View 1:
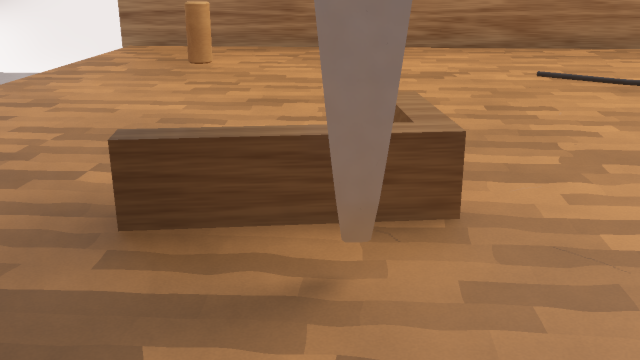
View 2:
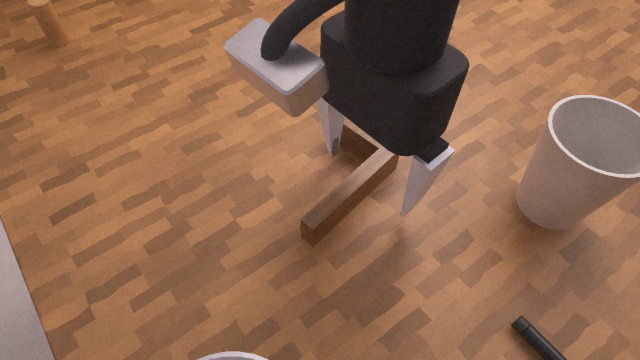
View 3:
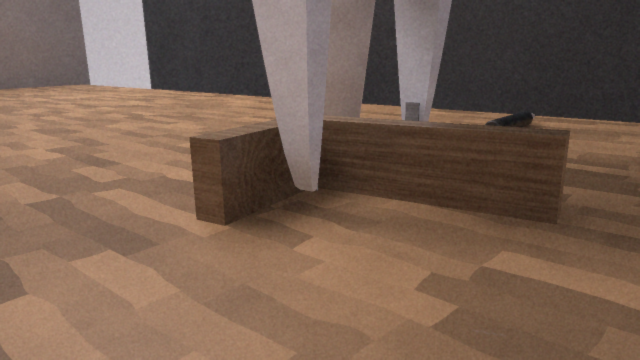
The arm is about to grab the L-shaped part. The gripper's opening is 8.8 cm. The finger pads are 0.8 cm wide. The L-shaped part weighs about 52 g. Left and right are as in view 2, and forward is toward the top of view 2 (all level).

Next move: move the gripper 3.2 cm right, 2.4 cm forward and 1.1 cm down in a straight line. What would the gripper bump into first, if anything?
The L-shaped part
